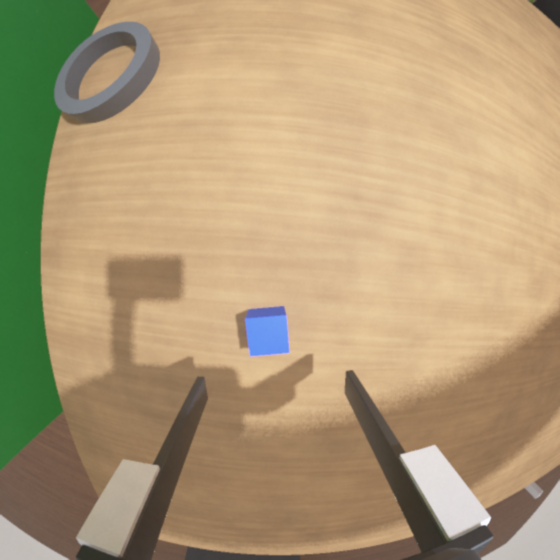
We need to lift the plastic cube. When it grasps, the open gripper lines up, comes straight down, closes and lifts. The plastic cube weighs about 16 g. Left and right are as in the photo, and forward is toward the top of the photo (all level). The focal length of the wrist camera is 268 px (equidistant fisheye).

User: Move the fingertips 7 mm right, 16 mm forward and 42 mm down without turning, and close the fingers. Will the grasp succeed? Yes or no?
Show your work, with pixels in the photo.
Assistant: Open fingertips: (226, 339) and (340, 334)
Their height above the table: 10 mm
Way in: clear.
The fingers overlap it by 16 mm from their tips.
Width at the pads: 26 mm
Once gripped, the pads press on it head-on.
Weight: about 16 g
Center of mass: (267, 330), 9 mm horizontally from the middle of where it's gripped
The pads can hold that.
Answer: Yes
